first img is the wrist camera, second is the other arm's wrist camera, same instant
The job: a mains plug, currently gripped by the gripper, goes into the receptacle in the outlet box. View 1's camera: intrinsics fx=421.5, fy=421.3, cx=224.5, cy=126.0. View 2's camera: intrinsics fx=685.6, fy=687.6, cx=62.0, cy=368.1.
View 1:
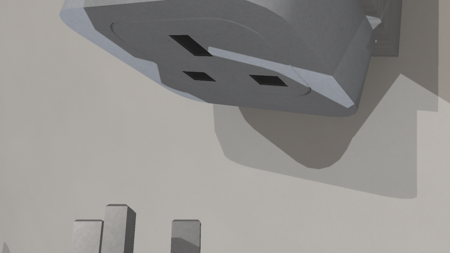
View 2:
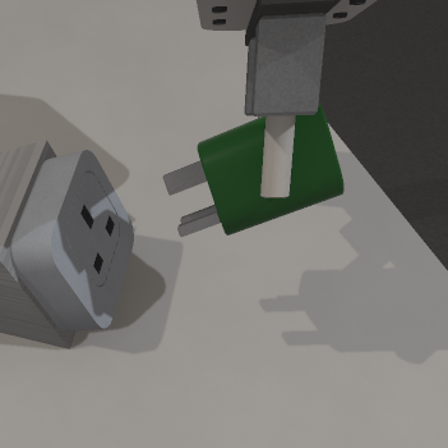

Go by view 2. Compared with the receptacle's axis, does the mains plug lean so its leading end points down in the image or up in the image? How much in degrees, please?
down, 11°
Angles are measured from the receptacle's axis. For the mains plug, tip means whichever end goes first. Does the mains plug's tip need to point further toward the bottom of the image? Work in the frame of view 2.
No
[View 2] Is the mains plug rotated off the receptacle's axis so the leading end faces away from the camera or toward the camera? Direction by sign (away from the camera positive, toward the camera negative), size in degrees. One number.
-16
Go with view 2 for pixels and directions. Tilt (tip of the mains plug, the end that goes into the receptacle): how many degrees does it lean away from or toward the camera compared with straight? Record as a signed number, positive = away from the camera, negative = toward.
-16°
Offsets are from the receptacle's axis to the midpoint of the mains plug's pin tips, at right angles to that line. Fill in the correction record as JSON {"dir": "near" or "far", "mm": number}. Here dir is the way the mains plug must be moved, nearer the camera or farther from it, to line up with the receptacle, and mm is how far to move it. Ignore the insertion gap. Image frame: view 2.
{"dir": "far", "mm": 5.7}
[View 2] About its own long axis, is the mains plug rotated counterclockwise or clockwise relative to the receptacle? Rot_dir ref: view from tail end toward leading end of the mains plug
clockwise
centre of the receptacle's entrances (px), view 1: x=210, y=61
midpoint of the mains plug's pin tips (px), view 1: x=130, y=213
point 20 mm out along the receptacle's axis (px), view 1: x=184, y=140
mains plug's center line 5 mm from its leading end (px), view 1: x=128, y=238
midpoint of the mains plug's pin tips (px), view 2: x=172, y=204
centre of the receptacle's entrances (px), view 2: x=95, y=229
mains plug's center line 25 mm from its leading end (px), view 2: x=235, y=180
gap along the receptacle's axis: 38.7 mm
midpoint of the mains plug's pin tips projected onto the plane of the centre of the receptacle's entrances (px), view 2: x=87, y=220
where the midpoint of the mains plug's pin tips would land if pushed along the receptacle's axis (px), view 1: x=188, y=47
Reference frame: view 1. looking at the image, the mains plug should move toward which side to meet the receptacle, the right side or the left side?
the right side
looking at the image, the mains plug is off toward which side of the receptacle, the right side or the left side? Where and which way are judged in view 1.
the left side
